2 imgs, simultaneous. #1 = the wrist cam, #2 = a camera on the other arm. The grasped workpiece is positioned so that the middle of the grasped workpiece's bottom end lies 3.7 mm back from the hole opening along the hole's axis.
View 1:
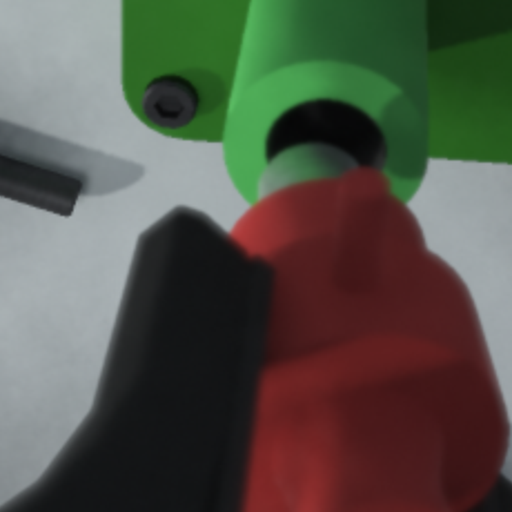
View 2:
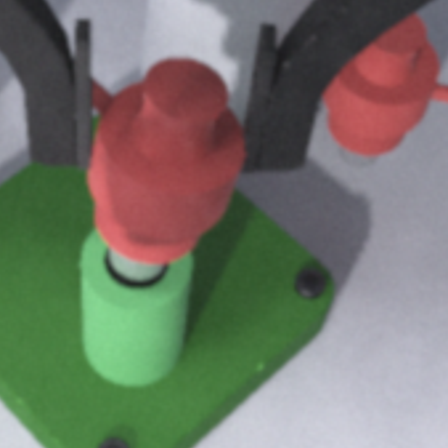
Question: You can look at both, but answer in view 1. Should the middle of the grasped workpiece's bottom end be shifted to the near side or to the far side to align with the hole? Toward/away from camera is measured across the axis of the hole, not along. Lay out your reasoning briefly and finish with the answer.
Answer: View 1: leading end at (310, 184), hole at (325, 150)
View 2: leading end at (136, 256), hole at (136, 260)
Let g be the gap along the axis, d the offset away from view 1's camera, and s the offset to the right in view 1
s ≈ -1.0 mm
In view 1 it looks 3.0 mm out along the axis: 0.55 g + 0.83 d + 0.01 s = 3.0
In view 2 it looks 0.5 mm out along the axis: 0.5 g - 0.63 d + 0.6 s = 0.5
Solving: g = 3.7 mm, d = 1.2 mm
Answer: near side
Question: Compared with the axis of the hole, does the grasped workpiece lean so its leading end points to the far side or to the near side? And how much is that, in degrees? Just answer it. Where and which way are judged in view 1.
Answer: near side, 2 degrees
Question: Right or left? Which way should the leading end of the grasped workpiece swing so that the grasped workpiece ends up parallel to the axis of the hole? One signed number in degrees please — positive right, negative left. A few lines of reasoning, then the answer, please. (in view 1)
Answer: Leading end at (310, 184)
30 mm back along its center line: (358, 457)
If it were straight, that would be at (282, 446)
The difference has a component of 76.9 px right
At about 15.08 px/mm, that's 76.9 / 15.08 = 5.1 mm
Its tail end leans asin(5.1 / 30) = 10° that way, so its leading end points left
Answer: +10
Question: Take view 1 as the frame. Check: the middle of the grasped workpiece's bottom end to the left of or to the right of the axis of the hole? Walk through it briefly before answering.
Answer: Leading end at (310, 184), hole at (325, 150)
Gap along the axis ≈ 3.7 mm
Pushed straight in, it lands at (312, 160)
Its miss has a component of 12.0 px left
Scale that way ≈ 11.59 px/mm
Offset = 12.0 / 11.59 = 1.0 mm
Answer: left
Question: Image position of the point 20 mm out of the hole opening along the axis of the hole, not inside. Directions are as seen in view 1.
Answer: (311, 300)
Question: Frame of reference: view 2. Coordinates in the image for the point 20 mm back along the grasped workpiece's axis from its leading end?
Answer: (160, 177)
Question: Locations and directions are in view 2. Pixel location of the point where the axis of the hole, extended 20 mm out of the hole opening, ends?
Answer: (140, 192)
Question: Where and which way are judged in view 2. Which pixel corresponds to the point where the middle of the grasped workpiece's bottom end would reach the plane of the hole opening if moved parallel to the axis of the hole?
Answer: (136, 268)
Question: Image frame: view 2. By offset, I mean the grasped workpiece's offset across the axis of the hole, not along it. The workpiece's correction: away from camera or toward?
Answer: Away from the camera.
